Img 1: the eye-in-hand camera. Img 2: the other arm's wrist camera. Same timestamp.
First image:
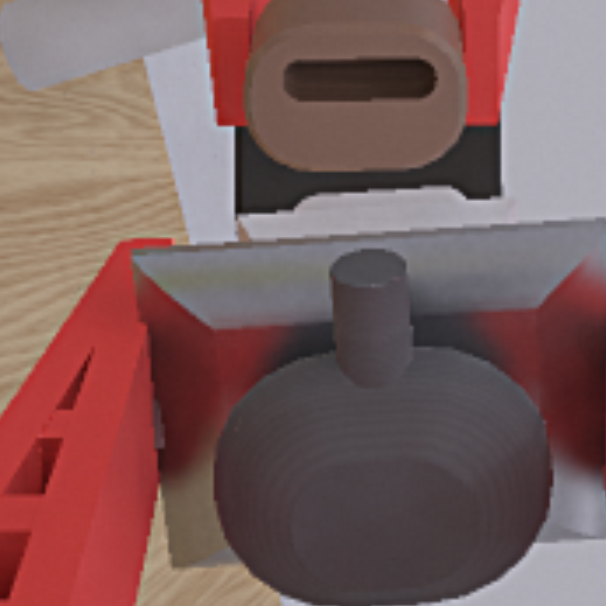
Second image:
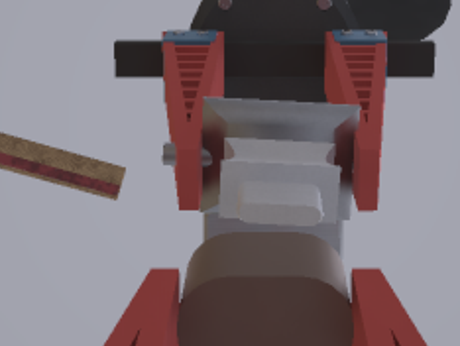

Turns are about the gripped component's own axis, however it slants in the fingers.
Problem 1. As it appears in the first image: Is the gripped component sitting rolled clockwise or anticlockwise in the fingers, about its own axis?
anticlockwise

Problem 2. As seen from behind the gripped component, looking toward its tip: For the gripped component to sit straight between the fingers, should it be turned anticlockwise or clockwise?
clockwise
